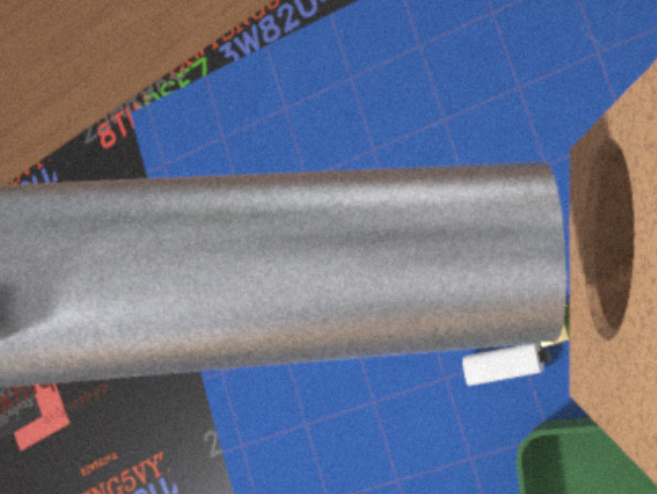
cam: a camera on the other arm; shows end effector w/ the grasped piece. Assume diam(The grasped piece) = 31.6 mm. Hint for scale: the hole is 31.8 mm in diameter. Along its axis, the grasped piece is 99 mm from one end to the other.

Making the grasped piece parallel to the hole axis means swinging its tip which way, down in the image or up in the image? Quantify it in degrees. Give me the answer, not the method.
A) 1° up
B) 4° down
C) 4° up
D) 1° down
B
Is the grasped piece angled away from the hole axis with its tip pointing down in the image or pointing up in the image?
up
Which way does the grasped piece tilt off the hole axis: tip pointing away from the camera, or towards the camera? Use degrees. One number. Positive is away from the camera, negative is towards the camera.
1
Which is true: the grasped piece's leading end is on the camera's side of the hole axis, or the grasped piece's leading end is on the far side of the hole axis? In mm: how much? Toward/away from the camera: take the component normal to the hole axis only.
camera's side, 0.2 mm
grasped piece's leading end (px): (547, 252)
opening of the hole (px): (604, 240)
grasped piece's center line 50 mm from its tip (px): (250, 270)
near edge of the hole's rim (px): (630, 239)
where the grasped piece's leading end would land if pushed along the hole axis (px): (604, 252)
